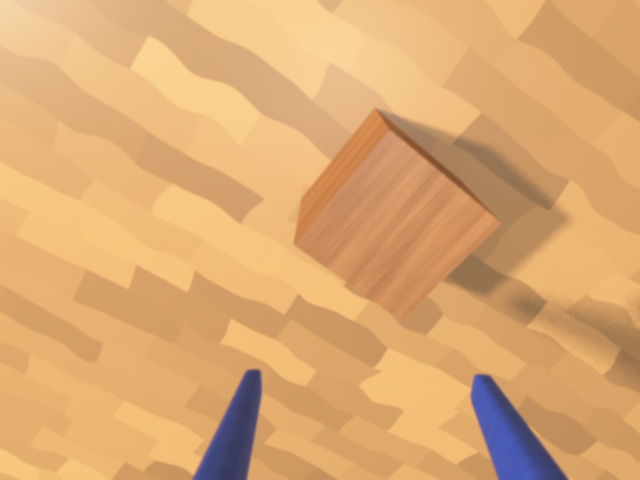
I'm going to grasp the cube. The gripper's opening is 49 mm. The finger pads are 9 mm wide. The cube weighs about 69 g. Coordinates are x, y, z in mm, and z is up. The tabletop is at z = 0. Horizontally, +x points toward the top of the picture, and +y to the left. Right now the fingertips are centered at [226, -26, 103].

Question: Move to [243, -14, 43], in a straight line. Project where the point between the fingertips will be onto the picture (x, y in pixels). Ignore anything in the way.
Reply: [318, 222]

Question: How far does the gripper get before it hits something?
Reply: About 58 mm
